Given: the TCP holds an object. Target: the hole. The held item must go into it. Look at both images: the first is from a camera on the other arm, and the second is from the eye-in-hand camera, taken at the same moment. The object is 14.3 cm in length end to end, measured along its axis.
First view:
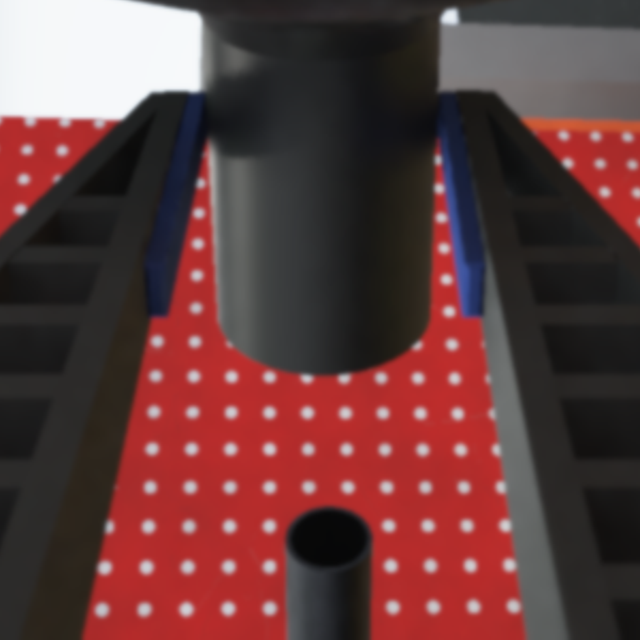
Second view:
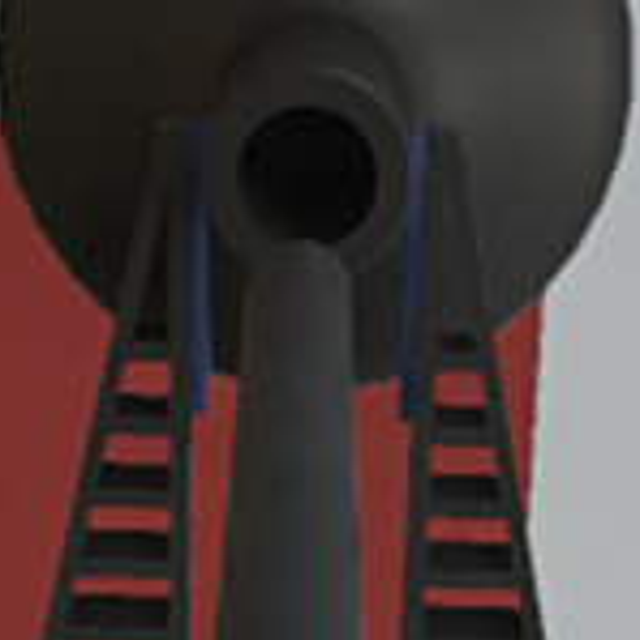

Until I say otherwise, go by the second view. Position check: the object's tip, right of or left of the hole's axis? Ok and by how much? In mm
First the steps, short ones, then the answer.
Tip at (298,291), hole at (307,178)
Gap along the axis ≈ 24.6 mm
Pushed straight in, it lands at (302,223)
Its miss has a component of 4.9 px left
Scale that way ≈ 10.68 px/mm
Offset = 4.9 / 10.68 = 0.5 mm
=> left, 0.5 mm
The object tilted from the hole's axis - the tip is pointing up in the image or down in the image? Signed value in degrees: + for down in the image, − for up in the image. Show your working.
Tip at (298,291)
50 mm back along its center line: (293,460)
If it were straight, that would be at (287,476)
The difference has a component of 16.1 px up in the image
At about 13.7 px/mm, that's 16.1 / 13.7 = 1.2 mm
Its tail end leans asin(1.2 / 50) = 1° that way, so its tip points down in the image
=> +1
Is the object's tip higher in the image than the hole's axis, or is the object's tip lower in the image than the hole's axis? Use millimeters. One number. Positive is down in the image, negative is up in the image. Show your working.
Tip at (298,291), hole at (307,178)
Gap along the axis ≈ 24.6 mm
Pushed straight in, it lands at (302,223)
Its miss has a component of 45.5 px down in the image
Scale that way ≈ 10.8 px/mm
Offset = 45.5 / 10.8 = 4.2 mm
=> +4.2
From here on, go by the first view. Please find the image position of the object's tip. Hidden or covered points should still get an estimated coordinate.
(329,537)
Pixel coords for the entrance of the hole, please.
(324,312)
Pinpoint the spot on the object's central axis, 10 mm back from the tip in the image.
(328,607)
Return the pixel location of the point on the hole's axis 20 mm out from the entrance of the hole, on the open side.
(326,473)
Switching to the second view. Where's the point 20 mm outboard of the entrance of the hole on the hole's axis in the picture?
(304,229)
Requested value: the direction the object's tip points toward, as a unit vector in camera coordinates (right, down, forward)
[-0.01, -0.47, 0.88]
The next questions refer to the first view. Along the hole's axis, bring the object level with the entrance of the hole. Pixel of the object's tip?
(327,339)
